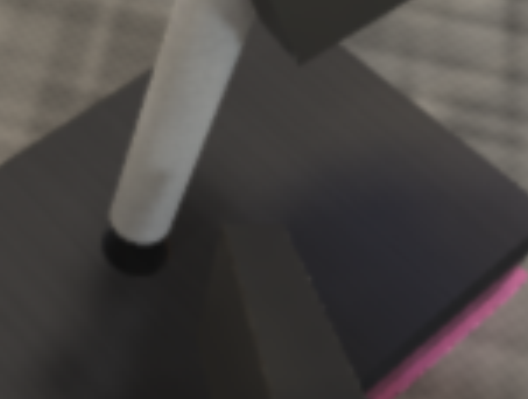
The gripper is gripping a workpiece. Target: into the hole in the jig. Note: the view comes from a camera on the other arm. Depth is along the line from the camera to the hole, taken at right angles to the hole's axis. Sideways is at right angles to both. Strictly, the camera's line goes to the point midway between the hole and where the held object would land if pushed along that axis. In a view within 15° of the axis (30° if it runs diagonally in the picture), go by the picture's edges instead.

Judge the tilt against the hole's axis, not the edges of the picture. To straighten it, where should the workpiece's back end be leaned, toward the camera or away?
It should be leaned toward the camera.

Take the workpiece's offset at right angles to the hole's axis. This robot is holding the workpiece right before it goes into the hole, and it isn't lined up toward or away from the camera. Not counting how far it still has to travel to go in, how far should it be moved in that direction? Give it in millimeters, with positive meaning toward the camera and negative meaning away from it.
-0.9 mm

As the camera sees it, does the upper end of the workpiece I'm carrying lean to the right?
Yes

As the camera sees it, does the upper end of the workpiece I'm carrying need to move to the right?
No

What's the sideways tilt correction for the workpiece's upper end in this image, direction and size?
Left, 2°
